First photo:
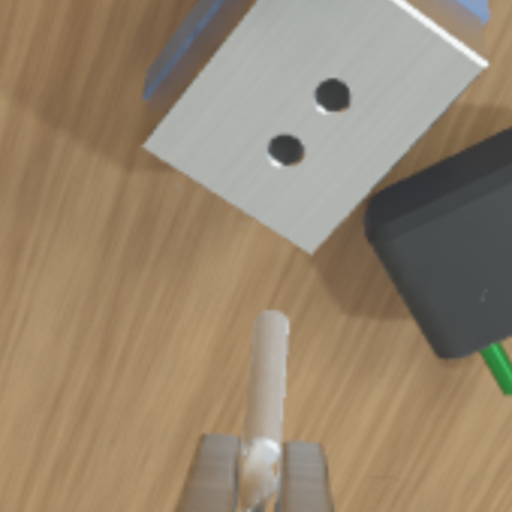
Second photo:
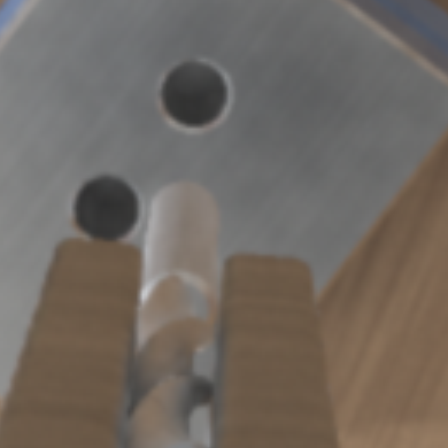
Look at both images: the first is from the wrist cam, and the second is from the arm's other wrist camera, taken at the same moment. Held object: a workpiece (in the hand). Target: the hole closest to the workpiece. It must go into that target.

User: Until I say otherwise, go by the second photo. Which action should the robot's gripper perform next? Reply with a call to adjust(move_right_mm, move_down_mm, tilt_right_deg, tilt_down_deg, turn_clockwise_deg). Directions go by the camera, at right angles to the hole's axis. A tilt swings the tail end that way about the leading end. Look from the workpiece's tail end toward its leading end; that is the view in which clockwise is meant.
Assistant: adjust(0.0, -0.1, 0, 0, 0)
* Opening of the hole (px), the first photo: [285, 151]
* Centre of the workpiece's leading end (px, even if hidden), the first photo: [271, 321]
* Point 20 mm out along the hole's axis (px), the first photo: [279, 224]
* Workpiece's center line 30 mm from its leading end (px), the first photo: [257, 490]
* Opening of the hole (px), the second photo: [194, 95]
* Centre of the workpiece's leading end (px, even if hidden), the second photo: [184, 213]
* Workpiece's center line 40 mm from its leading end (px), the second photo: [171, 392]
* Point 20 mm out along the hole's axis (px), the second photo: [189, 144]
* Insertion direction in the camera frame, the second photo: [-0.02, -0.13, 0.99]
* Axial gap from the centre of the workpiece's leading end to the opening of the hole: 42.1 mm
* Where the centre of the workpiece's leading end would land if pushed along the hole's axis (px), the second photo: [194, 95]
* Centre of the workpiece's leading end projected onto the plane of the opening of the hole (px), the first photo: [285, 150]
